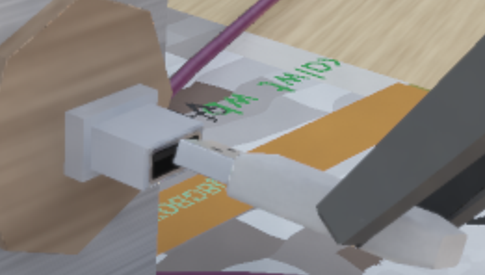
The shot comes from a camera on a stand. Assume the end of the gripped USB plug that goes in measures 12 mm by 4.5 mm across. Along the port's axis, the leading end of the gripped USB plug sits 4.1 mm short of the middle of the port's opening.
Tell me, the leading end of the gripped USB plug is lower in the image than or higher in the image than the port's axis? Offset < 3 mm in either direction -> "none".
none
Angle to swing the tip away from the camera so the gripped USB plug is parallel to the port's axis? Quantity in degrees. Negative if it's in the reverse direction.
6
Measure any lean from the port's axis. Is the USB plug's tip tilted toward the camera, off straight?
Yes.
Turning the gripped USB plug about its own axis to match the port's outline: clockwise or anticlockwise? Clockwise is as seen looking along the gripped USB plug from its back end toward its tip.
anticlockwise
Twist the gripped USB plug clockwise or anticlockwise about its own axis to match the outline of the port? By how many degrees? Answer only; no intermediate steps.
anticlockwise, 20°
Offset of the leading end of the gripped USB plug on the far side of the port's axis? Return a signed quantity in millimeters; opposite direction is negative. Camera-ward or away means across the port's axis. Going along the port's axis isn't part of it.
-1.3
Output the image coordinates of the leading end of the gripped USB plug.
[193, 151]
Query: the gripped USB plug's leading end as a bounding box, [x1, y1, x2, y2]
[172, 138, 213, 164]
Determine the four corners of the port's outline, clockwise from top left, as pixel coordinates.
[152, 153], [198, 133], [197, 159], [151, 180]
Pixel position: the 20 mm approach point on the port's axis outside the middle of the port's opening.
[265, 192]
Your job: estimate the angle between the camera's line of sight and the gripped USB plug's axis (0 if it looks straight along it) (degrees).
62°
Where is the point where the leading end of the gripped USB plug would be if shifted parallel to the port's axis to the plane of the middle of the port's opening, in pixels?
[175, 144]
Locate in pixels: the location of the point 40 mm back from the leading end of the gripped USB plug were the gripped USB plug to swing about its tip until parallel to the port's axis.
[387, 226]
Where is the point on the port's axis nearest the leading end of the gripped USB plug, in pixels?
[192, 163]
